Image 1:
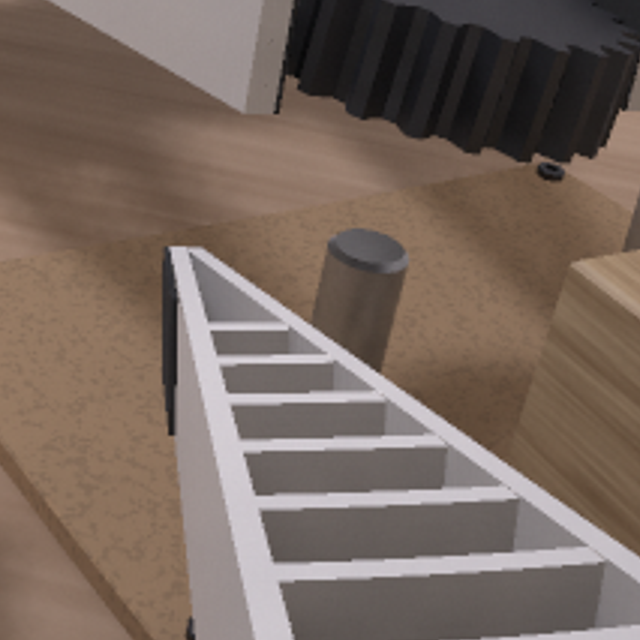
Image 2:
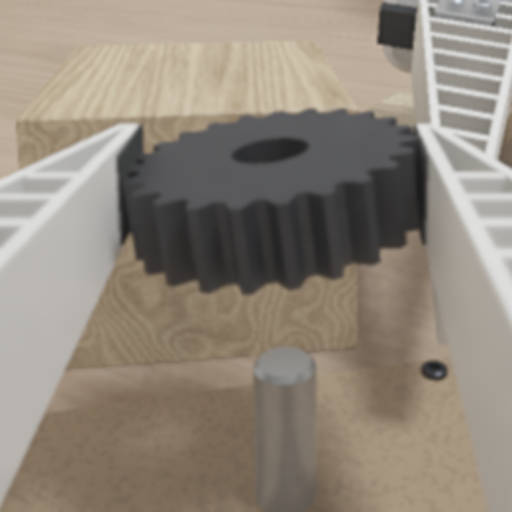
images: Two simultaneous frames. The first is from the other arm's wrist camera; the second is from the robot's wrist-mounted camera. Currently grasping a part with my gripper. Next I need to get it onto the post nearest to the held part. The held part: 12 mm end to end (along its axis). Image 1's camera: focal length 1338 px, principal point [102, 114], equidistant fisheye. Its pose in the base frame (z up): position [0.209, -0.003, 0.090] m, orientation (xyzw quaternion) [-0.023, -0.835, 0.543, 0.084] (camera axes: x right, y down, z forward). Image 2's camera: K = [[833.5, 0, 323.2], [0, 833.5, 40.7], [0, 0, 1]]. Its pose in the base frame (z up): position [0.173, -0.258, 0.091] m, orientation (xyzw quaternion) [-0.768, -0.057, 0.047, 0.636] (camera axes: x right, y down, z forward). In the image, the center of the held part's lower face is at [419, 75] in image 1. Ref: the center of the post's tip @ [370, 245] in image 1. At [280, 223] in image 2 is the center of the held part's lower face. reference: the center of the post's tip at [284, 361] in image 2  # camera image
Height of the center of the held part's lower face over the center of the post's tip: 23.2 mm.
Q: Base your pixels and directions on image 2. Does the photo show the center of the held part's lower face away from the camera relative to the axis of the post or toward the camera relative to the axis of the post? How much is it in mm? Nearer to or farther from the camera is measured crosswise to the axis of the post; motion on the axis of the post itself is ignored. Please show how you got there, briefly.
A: Image 2: leading end at [280, 223], post at [284, 361]
Image 1: leading end at [419, 75], post at [370, 245]
Let g be the gap along the axis, d the offset away from image 2's camera, and s the offset to the right in image 2
s ≈ -0.5 mm
In image 2 it looks 20.5 mm out along the axis: 0.85 g + 0.53 d = 20.5
In image 1 it looks 20.3 mm out along the axis: 0.89 g - 0.37 d - 0.26 s = 20.3
Solving: g = 23.2 mm, d = 1.4 mm
Answer: away, 1.4 mm
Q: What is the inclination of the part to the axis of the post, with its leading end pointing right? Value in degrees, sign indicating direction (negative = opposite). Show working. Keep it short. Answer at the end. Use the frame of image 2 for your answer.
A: Leading end at [280, 223]
10 mm back along its center line: [272, 163]
If it were straight, that would be at [279, 163]
The difference has a component of 7.5 px left
At about 6.39 px/mm, that's 7.5 / 6.39 = 1.2 mm
Its top leans asin(1.2 / 10) = 7° that way, so its leading end points right
Answer: 7
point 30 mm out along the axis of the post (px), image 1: [421, 14]
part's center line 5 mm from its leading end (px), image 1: [432, 34]
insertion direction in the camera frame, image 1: [-0.12, 0.91, 0.40]
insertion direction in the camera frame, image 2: [0.00, 0.98, 0.19]
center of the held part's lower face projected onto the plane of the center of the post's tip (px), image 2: [281, 356]
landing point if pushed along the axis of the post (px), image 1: [379, 251]
